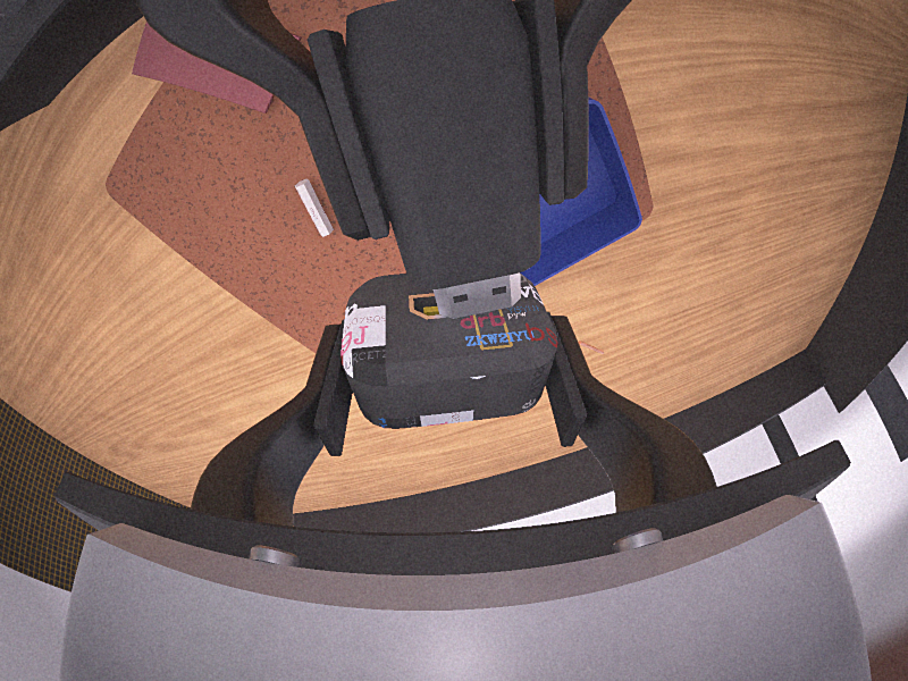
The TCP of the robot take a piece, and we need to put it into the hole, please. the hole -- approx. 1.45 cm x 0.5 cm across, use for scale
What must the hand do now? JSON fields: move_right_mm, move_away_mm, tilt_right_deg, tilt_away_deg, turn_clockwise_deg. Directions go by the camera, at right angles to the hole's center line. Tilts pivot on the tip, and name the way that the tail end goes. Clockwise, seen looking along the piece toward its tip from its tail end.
{"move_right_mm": -4.2, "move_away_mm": 1.5, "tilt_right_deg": 9, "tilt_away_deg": 1, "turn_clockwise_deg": 0}
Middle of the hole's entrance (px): x=455, y=303
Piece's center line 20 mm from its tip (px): x=463, y=197
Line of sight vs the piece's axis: 47 degrees
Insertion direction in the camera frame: [0.00, 0.67, 0.74]
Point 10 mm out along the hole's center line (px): x=455, y=255
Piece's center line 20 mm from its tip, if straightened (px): x=486, y=195
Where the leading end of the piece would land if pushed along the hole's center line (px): x=479, y=310
